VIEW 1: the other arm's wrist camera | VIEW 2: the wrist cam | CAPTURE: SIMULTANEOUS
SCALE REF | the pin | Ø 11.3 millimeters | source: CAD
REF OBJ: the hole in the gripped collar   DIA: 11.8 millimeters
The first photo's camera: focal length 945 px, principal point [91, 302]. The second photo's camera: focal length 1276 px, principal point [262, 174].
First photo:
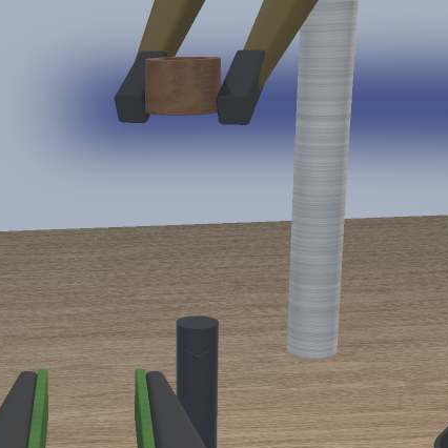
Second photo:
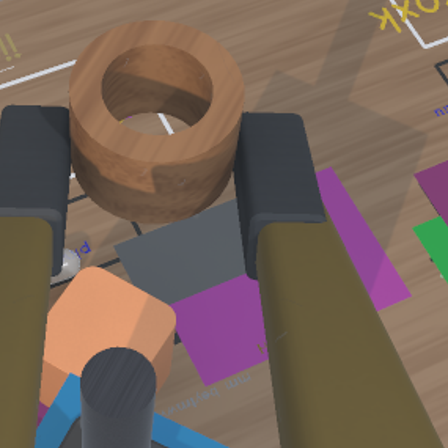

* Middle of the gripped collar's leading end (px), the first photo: [182, 111]
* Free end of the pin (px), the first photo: [197, 322]
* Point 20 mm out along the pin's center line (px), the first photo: [197, 249]
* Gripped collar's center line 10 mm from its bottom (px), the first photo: [182, 70]
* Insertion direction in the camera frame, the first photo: [0.03, 0.96, 0.29]
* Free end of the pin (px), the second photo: [118, 381]
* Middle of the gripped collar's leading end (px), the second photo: [153, 155]
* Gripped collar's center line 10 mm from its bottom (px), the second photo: [156, 104]
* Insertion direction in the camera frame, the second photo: [-0.11, 0.53, 0.84]
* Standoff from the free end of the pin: 55.8 mm
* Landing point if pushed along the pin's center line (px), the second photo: [139, 358]
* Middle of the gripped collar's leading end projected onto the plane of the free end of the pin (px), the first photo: [182, 325]
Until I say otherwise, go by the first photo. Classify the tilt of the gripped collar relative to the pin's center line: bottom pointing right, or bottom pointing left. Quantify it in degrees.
0.0°
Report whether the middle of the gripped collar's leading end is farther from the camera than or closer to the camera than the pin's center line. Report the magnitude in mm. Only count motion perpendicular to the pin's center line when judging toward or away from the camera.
Closer, 2.8 mm
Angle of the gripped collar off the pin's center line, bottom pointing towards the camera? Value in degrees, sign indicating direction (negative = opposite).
0.0
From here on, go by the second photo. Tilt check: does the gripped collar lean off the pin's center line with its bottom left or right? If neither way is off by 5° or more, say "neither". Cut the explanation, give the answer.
neither
